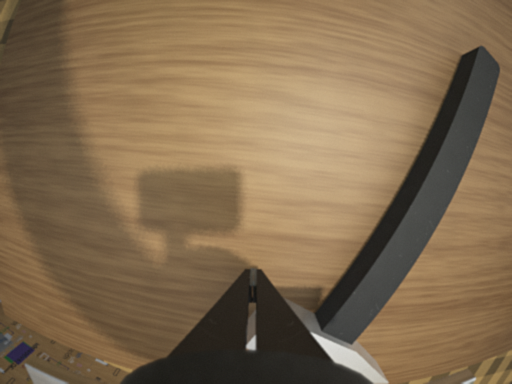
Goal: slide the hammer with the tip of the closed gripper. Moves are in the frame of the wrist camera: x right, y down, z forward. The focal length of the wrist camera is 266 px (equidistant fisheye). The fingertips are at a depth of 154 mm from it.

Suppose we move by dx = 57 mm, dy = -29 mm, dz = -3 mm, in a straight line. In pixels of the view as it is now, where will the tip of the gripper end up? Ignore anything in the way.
[348, 228]

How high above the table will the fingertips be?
7 mm

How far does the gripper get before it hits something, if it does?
All the way
